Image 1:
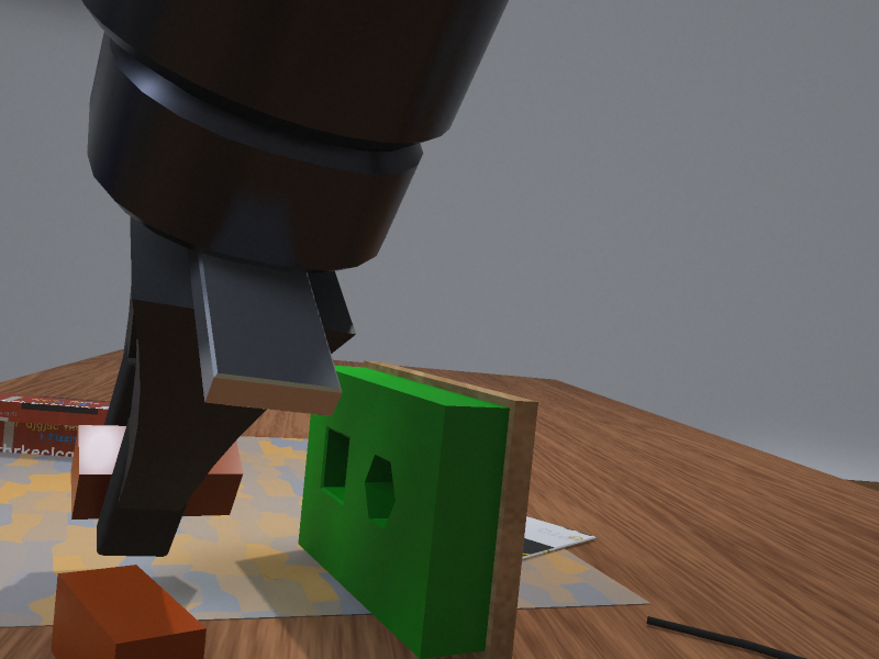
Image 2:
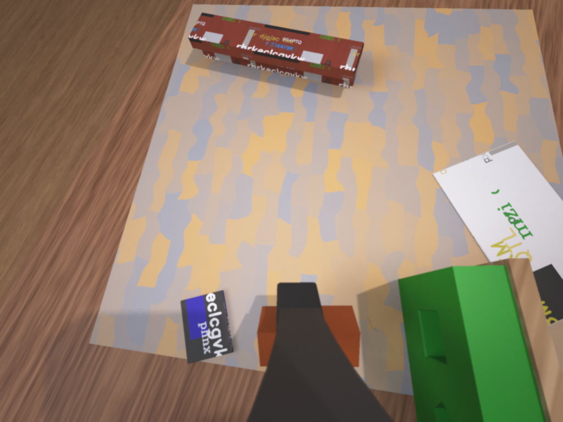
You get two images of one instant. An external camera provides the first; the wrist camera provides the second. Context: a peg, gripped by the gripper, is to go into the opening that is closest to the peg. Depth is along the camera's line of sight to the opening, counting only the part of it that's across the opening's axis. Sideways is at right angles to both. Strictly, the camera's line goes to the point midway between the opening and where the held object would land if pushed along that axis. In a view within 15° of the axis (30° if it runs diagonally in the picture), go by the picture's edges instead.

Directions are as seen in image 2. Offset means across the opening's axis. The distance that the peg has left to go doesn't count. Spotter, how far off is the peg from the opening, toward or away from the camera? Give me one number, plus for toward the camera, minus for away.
-2.0 mm

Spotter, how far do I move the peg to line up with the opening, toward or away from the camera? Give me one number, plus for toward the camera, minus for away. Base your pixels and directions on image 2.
+2.0 mm

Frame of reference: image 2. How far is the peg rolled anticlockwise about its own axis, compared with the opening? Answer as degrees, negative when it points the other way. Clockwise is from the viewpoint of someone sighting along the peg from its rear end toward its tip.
-35.4
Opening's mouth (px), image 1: (334, 464)
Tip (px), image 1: (231, 471)
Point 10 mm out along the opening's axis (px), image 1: (301, 464)
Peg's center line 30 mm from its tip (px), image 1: (115, 471)
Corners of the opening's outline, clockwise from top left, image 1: (326, 428), (348, 439), (342, 502), (321, 487)
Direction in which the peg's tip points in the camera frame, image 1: [0.88, 0.08, 0.47]
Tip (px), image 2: (355, 334)
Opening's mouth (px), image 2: (431, 335)
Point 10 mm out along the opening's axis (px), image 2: (405, 335)
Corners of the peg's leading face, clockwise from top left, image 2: (352, 305), (360, 332), (358, 367), (351, 336)
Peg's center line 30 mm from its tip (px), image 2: (283, 334)
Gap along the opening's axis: 29.7 mm
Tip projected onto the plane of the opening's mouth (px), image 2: (428, 334)
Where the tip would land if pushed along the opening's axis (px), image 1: (333, 470)

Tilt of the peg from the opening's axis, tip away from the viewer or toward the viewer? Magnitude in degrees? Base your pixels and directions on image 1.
0.0°

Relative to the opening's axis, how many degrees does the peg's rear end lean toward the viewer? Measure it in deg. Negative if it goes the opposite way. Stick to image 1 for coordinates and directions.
0.0

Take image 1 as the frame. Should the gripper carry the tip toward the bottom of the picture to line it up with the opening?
No
